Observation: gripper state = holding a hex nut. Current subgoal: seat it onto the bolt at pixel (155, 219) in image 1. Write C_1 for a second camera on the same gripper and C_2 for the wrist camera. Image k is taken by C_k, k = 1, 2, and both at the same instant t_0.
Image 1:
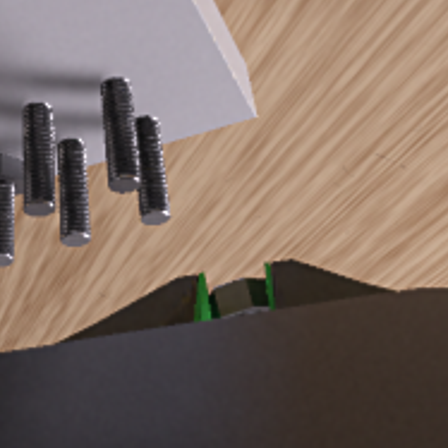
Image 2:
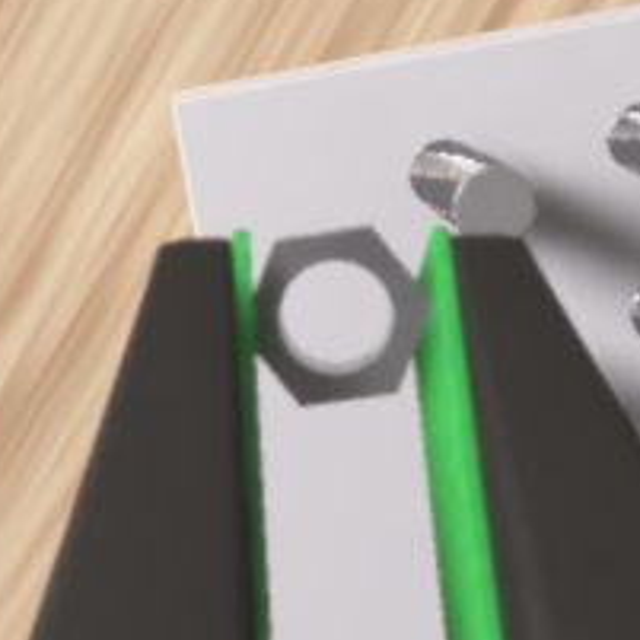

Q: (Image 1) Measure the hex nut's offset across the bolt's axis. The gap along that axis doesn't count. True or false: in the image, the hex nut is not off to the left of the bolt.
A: True
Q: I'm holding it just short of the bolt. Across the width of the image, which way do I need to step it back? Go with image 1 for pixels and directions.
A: To the left.
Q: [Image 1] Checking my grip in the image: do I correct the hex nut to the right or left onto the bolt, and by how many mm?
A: Left, 12.3 mm
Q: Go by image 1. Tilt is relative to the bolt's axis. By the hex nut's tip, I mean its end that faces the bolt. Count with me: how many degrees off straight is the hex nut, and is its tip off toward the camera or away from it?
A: 5 degrees, toward the camera.
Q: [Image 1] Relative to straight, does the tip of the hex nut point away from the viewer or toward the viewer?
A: toward
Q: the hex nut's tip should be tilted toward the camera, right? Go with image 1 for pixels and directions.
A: no
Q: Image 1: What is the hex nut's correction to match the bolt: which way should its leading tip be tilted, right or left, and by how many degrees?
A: Right, 7 degrees
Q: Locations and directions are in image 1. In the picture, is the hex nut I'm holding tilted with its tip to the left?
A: Yes
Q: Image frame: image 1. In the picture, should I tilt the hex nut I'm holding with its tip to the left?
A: No
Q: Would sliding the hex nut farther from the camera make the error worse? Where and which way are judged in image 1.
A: No
